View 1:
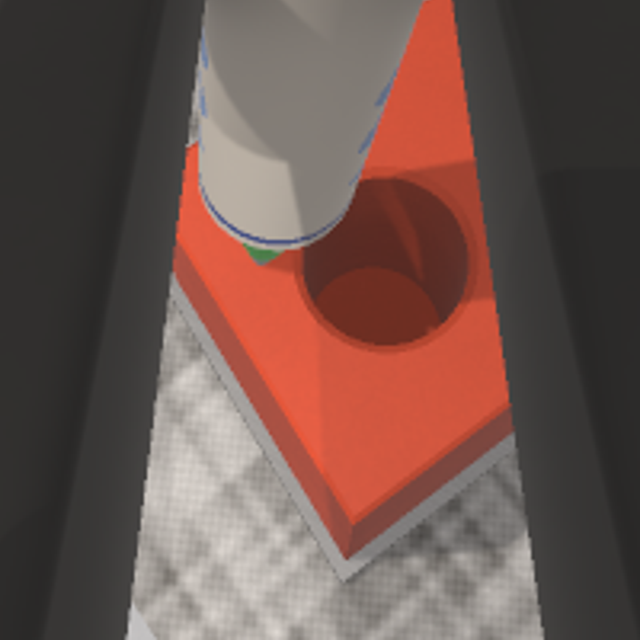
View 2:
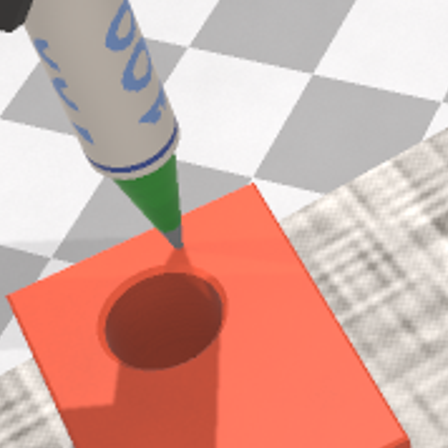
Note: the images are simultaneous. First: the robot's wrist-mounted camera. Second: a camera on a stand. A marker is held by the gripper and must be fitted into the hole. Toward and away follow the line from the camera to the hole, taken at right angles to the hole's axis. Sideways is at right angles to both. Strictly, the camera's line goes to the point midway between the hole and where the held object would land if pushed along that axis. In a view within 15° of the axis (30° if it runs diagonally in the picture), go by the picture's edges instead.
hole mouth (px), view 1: (385, 256)
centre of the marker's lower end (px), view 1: (260, 259)
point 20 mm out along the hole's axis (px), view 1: (393, 204)
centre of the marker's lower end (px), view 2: (178, 245)
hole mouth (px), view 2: (162, 316)
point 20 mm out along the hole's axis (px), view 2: (137, 246)
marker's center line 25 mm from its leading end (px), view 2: (144, 167)
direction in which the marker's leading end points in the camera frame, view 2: [0.06, 0.64, 0.76]
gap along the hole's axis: 0 mm
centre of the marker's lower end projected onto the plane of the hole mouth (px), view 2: (179, 246)
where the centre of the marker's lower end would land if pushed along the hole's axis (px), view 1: (260, 259)

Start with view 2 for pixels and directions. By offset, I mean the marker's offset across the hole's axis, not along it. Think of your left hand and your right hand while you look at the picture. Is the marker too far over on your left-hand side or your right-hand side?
It's too far over on the right-hand side.

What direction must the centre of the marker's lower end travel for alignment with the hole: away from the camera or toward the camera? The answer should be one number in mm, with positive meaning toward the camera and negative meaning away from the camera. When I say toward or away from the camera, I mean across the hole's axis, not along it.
14

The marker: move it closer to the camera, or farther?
Closer

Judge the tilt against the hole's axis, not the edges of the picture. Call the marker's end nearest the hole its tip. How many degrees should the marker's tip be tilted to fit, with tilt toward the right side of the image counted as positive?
-2.9°

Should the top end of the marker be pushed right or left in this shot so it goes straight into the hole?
Right.

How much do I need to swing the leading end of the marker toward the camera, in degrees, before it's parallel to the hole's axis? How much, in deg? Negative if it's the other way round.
4.3

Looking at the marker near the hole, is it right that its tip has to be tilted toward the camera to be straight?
Yes

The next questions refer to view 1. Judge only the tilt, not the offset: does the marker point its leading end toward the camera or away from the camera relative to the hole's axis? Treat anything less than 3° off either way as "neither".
neither
